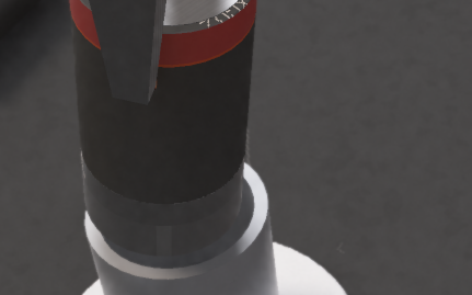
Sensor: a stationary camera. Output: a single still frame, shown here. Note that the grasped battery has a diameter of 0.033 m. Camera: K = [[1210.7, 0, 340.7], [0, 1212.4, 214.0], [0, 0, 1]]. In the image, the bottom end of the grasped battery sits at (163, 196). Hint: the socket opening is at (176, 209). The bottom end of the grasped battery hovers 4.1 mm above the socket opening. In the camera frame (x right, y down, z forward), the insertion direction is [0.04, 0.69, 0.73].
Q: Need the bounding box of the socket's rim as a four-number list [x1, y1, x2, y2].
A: [98, 155, 254, 268]

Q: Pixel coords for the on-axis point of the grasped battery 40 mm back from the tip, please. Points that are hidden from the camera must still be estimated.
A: (164, 57)

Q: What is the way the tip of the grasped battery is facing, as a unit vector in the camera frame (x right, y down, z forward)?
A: [-0.11, 0.64, 0.76]

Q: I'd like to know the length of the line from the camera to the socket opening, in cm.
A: 26.3 cm

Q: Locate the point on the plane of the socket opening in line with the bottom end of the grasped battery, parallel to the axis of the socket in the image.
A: (166, 209)

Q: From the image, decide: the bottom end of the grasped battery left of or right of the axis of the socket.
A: left

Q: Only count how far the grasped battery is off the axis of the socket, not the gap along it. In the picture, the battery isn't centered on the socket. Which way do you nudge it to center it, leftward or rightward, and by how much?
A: Rightward, 2.1 mm

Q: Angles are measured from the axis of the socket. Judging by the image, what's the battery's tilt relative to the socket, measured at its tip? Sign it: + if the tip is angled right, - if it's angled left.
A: -8°

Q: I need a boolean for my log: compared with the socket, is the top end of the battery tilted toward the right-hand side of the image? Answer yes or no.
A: yes

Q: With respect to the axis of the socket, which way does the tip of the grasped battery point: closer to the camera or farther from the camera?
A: farther

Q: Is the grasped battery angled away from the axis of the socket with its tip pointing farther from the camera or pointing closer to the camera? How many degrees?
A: farther, 5°

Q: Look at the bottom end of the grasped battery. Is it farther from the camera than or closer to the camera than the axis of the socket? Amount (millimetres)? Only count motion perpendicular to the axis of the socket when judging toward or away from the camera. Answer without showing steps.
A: farther, 0.6 mm

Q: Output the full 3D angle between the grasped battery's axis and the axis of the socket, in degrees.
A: 9°

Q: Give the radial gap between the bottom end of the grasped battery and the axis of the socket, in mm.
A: 2.2 mm
